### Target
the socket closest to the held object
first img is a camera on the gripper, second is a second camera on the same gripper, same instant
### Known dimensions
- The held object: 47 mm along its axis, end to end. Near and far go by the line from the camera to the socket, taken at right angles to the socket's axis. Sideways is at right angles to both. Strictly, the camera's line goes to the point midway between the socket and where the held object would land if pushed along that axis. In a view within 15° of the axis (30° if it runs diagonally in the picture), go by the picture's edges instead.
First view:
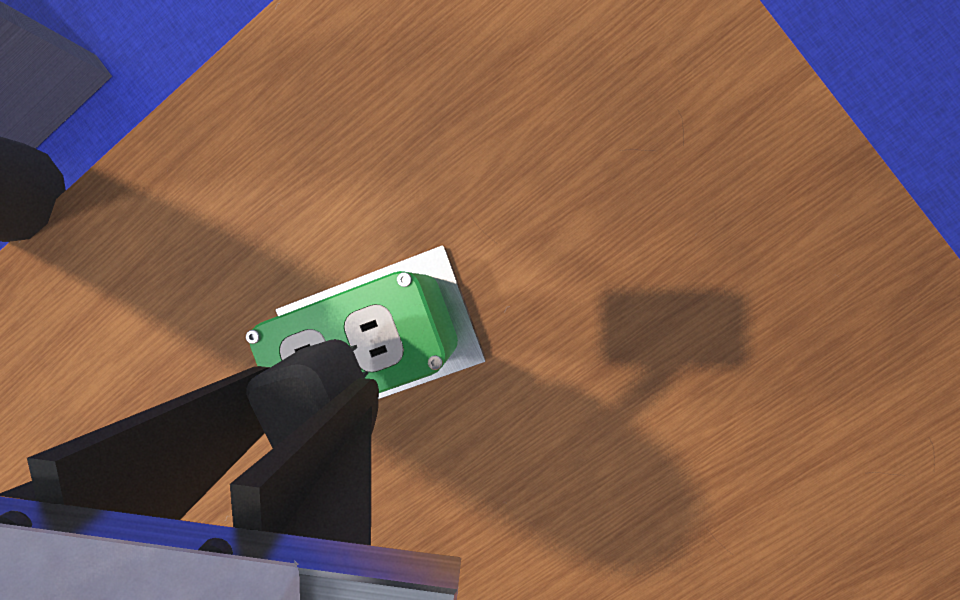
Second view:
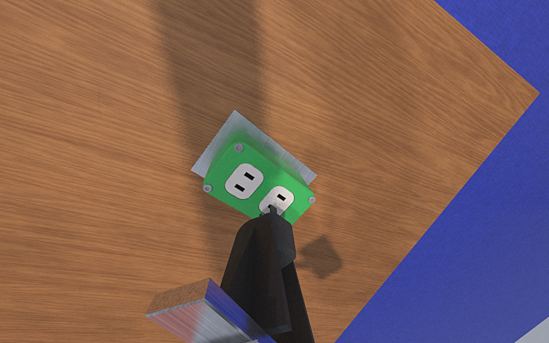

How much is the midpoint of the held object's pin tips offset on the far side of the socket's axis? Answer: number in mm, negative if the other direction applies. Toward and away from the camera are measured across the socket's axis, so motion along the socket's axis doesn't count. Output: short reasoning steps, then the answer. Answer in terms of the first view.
The first view: leading end at [356, 360], socket at [373, 338]
The second view: leading end at [267, 211], socket at [276, 202]
Let g be the gap along the axis, d the offset away from the first view's camera, and s the offset downward in the first view
s ≈ 5.9 mm
In the first view it looks 10.1 mm out along the axis: 0.4 g + 0.91 d - 0.04 s = 10.1
In the second view it looks 4.2 mm out along the axis: 0.57 g - 0.64 d + 0.52 s = 4.2
Solving: g = 9.9 mm, d = 7.0 mm
So: 7.0
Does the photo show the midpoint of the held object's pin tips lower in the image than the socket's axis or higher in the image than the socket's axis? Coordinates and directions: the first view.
Lower
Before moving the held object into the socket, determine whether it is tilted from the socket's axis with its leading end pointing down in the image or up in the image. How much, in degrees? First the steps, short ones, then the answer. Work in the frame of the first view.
Leading end at [356, 360]
30 mm back along its center line: [320, 394]
If it were straight, that would be at [318, 380]
The difference has a component of 13.5 px down in the image
At about 2.84 px/mm, that's 13.5 / 2.84 = 4.8 mm
Its back end leans asin(4.8 / 30) = 9° that way, so its leading end points up in the image
So: Up, 9 deg
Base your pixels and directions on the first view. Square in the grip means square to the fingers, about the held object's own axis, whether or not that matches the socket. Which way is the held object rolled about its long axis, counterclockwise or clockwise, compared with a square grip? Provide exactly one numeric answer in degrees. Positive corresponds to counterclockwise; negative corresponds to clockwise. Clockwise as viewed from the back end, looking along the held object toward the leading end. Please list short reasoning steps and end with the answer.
Across its leading end, its midline runs from [350, 346] to [362, 375]
Square in the fingers, that would run from [356, 345] to [356, 375]
So it's rolled about 24° counterclockwise
So: 24
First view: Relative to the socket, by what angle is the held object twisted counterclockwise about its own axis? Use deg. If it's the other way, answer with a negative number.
-3
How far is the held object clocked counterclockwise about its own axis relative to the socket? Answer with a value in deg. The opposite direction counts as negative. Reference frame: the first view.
-3
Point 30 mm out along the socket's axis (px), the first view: [342, 351]
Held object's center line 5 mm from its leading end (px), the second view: [267, 215]
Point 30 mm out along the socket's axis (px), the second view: [284, 225]
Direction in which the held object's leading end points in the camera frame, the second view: [-0.03, -0.49, 0.87]
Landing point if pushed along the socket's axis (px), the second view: [266, 204]
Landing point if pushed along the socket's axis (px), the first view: [365, 355]
